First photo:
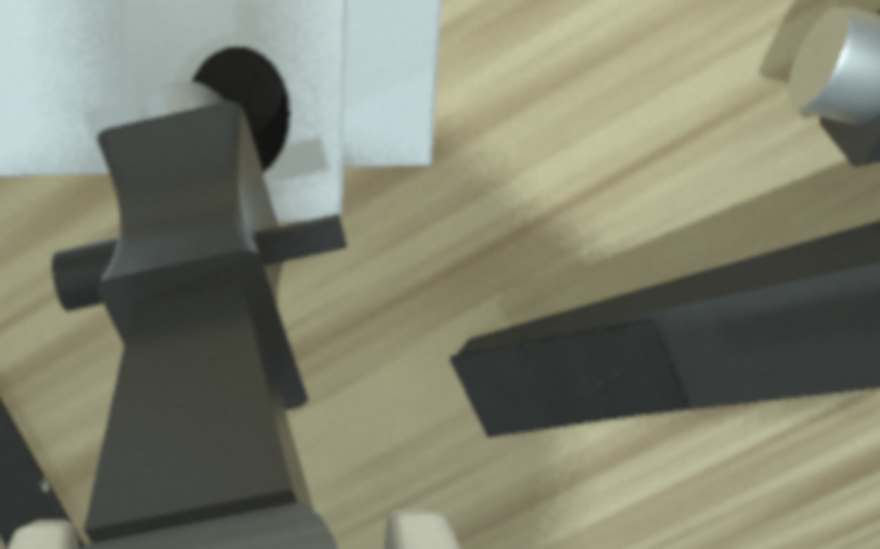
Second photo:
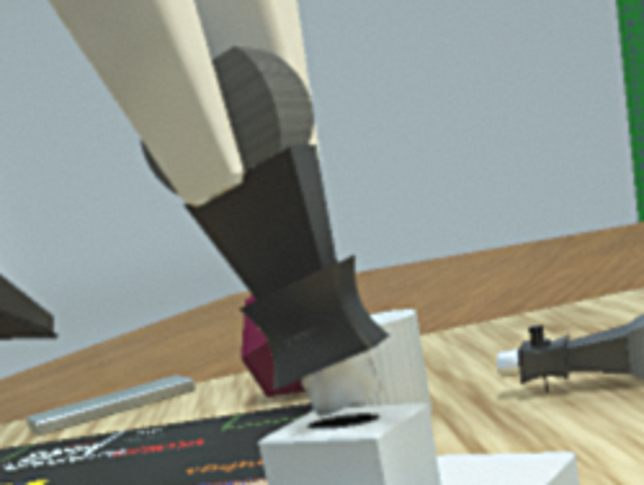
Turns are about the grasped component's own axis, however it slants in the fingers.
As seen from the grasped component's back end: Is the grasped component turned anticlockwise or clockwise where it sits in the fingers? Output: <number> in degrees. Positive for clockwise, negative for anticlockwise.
-12.3
